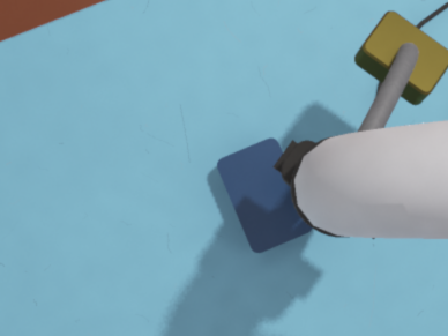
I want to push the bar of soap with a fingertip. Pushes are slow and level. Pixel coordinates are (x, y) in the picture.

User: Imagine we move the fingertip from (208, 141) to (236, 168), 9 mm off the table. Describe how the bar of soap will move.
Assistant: It slides along with almost no turn.
